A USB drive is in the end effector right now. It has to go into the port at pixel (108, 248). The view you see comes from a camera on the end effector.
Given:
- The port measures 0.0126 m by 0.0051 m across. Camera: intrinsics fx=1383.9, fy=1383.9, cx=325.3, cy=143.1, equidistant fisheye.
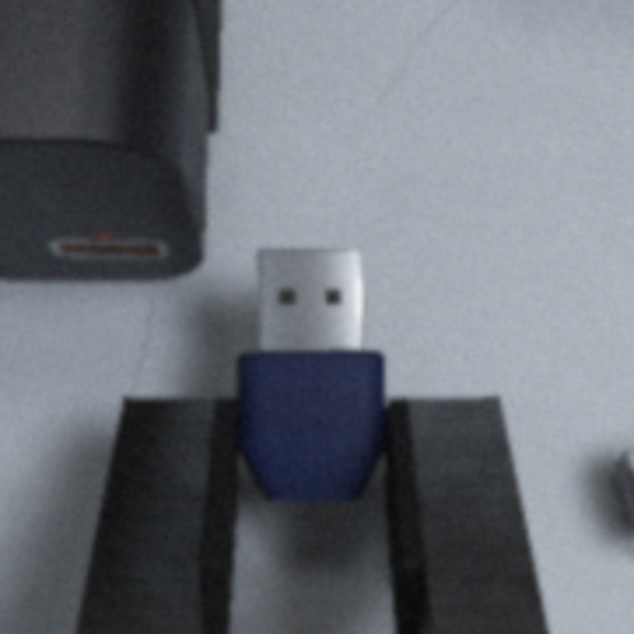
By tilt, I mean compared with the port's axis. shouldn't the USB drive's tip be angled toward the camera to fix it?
no
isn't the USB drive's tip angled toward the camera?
yes
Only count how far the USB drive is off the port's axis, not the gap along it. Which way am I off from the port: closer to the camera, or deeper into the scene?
Closer to the camera.
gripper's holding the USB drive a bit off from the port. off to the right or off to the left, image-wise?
to the right
